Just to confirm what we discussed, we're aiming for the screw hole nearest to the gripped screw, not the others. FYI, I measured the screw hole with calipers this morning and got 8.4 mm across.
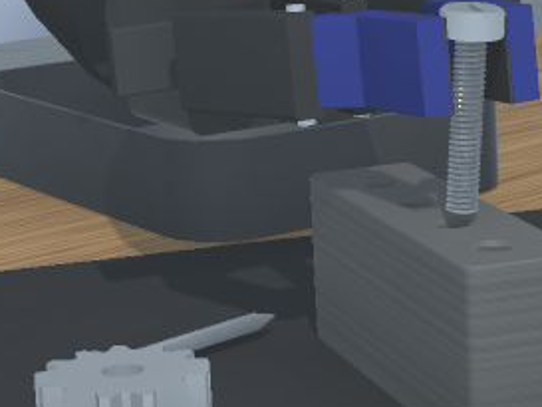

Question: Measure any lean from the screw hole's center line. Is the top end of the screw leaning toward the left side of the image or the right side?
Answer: Right side
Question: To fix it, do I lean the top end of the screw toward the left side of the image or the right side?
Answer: Left side
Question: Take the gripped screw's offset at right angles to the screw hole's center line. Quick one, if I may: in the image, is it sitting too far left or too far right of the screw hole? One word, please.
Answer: right
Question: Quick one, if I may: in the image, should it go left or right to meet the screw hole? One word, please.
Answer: left
